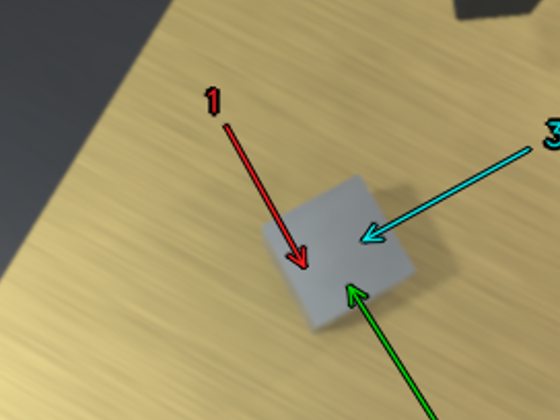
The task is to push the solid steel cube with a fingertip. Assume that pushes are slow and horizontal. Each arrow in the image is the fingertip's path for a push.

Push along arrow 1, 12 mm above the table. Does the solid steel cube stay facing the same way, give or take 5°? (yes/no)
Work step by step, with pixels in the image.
The push goes from (226, 126) to (304, 266).
In the image, it goes mostly down.
The center of mass is at (334, 257).
The push's line passes left of the center of mass.
Pushing down, left of the center of mass, turns it counterclockwise.
Answer: no
